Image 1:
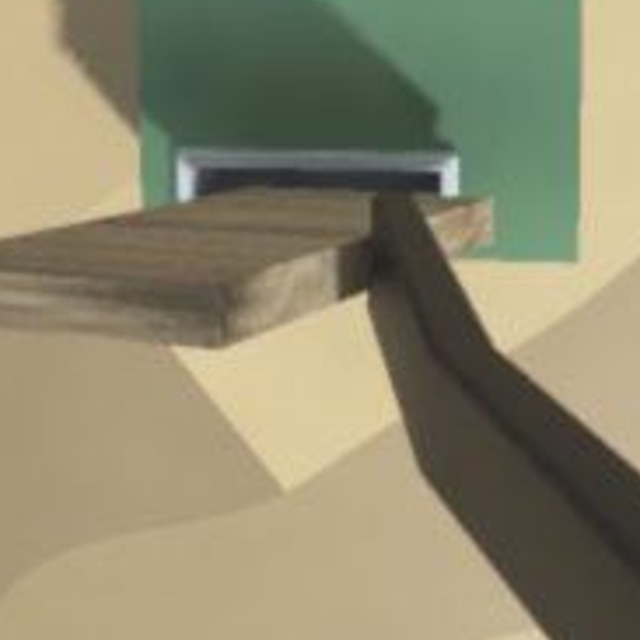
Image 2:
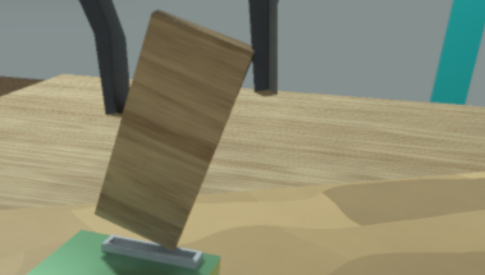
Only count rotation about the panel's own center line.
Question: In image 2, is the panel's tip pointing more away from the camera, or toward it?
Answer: away
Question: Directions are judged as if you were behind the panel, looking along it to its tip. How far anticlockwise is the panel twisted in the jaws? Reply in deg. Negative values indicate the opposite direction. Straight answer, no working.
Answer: -1.6
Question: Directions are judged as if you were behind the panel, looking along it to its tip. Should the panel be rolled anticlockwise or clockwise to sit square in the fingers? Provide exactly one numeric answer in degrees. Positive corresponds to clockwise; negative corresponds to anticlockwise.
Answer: -1.6
